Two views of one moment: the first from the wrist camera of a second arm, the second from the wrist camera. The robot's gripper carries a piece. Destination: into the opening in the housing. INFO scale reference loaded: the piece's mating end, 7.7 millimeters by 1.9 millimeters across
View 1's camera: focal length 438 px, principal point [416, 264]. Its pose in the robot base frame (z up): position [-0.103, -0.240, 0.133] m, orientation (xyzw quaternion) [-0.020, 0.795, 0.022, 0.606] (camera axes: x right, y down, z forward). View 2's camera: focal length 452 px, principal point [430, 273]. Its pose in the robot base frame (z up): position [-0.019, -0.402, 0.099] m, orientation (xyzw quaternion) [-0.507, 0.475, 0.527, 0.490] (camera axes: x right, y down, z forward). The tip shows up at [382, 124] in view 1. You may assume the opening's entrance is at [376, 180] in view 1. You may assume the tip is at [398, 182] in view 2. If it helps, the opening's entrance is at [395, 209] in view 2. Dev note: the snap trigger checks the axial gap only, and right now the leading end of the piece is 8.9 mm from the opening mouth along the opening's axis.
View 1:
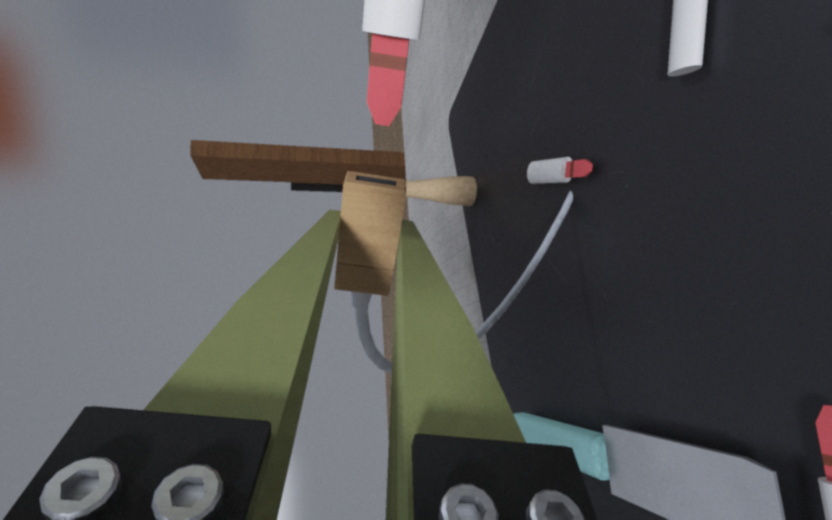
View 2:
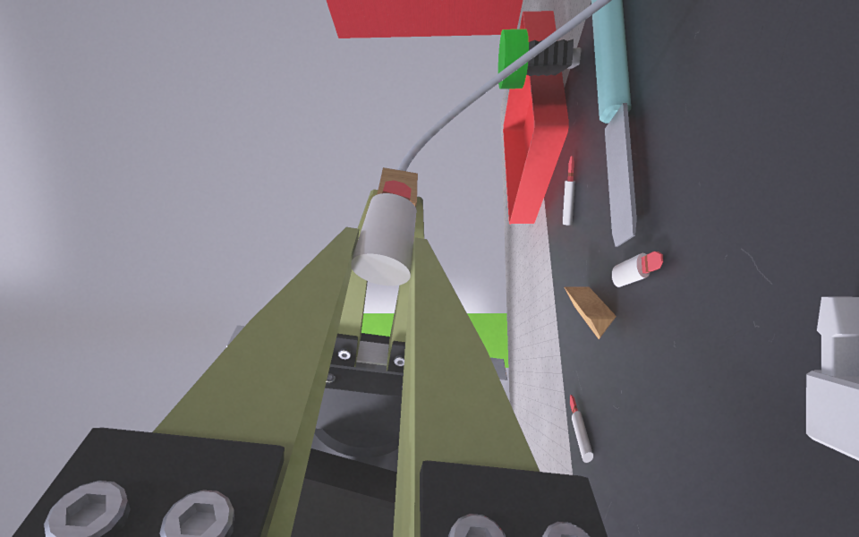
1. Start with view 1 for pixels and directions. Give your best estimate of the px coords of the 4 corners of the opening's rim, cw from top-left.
[356, 175], [396, 181], [396, 186], [355, 179]
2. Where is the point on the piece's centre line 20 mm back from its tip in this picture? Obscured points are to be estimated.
[391, 27]
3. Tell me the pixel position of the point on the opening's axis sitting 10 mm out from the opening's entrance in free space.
[382, 134]
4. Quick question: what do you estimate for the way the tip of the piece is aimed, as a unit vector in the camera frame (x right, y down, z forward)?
[-0.14, 0.86, 0.48]
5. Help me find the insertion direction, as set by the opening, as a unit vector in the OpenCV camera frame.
[-0.17, 0.85, 0.50]
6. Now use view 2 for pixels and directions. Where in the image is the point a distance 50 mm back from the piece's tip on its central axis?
[381, 266]
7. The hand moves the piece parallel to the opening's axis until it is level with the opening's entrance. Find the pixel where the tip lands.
[400, 172]
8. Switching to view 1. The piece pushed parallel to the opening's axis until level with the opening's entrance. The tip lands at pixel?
[377, 161]
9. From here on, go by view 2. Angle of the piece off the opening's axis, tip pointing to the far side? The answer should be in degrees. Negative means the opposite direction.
2
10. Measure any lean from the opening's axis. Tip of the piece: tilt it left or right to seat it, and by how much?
Left by 2°
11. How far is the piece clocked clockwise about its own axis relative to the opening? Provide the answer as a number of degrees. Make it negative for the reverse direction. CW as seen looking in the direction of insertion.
6
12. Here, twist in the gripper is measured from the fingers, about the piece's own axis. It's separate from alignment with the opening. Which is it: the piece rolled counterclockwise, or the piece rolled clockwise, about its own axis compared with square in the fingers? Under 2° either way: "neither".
clockwise
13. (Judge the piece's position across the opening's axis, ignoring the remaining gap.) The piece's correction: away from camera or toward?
Away from the camera.
